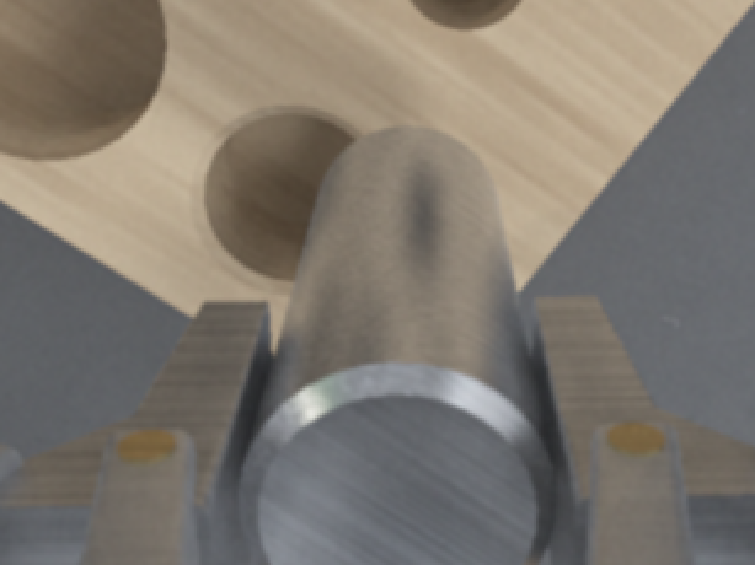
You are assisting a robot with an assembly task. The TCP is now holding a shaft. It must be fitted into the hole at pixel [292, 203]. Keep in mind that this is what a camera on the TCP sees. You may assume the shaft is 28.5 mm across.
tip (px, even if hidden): (408, 210)
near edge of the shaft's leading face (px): (423, 136)
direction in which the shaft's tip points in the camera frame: [-0.03, -0.33, 0.94]
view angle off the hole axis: 20.4 degrees
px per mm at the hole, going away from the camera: 5.4
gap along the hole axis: 19.3 mm
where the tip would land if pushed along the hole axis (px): (409, 172)
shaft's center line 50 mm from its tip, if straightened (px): (403, 353)
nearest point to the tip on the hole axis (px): (279, 244)
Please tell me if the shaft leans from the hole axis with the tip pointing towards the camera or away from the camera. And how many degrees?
away, 1.5 degrees
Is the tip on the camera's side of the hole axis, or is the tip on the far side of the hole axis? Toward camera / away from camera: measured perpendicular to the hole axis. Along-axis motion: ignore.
camera's side
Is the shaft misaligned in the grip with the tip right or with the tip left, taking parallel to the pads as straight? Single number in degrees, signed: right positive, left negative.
-0.1
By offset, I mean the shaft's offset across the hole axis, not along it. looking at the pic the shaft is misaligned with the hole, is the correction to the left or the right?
to the left
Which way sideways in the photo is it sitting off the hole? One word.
right
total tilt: 1.5 degrees
